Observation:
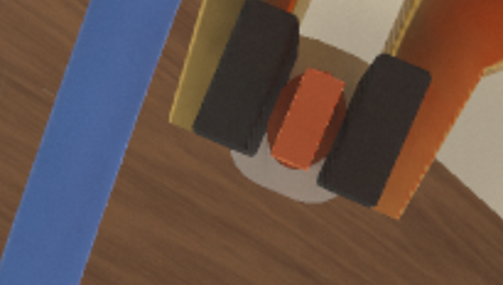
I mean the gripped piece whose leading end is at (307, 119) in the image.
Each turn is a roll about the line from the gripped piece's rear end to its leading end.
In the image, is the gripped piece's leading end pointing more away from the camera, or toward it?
toward
